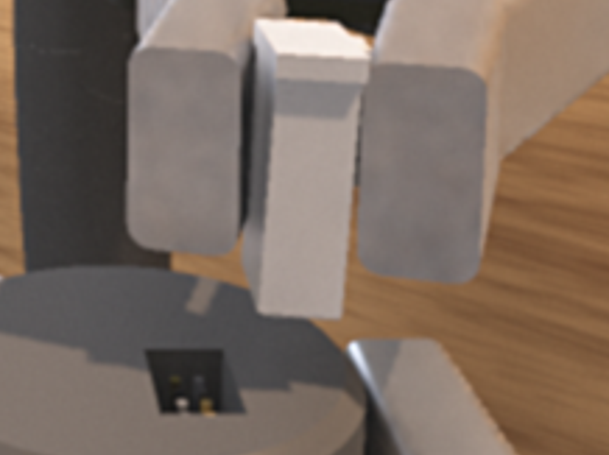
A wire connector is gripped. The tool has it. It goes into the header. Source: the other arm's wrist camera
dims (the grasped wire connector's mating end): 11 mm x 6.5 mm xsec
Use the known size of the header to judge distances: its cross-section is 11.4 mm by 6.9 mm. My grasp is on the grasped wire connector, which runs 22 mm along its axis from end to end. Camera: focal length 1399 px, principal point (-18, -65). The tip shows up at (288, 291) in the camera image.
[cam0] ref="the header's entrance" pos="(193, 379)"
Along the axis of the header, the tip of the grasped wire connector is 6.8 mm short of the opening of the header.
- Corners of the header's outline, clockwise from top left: (143, 348), (223, 348), (247, 414), (159, 414)
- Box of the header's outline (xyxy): [143, 348, 247, 414]
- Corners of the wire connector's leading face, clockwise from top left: (240, 264), (316, 269), (340, 322), (258, 316)
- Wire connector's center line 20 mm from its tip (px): (307, 57)
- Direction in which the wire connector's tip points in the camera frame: [-0.05, 0.99, 0.15]
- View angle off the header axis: 63 degrees
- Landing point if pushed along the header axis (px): (285, 368)
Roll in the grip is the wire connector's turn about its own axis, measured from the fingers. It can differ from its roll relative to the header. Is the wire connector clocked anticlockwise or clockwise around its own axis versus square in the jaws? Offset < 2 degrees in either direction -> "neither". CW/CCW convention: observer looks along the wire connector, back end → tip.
Anticlockwise
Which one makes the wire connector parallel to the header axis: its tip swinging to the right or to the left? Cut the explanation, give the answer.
Right
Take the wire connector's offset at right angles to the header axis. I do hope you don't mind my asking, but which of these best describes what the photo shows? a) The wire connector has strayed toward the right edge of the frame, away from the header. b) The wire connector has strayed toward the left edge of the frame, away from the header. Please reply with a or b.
a
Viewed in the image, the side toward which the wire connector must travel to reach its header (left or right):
Left
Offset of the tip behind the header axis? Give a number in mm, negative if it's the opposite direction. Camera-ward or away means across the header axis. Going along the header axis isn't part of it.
3
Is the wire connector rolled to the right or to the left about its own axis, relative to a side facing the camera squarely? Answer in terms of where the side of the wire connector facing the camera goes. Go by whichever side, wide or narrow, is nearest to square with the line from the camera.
Right
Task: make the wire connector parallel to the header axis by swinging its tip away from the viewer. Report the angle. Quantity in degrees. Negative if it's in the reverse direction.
1
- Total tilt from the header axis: 3 degrees
